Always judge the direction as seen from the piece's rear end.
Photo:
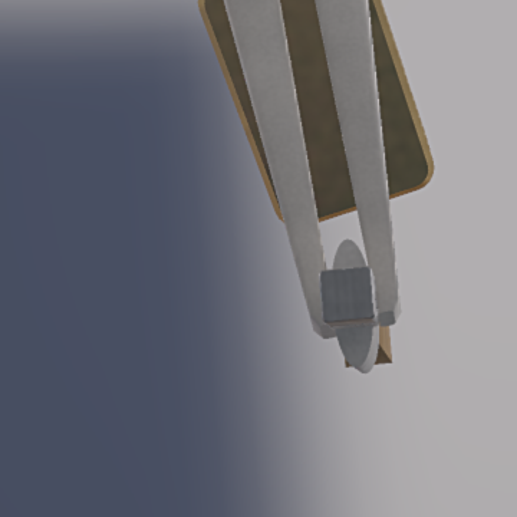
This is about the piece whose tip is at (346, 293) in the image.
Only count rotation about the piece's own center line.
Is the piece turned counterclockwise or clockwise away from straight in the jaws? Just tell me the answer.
Counterclockwise
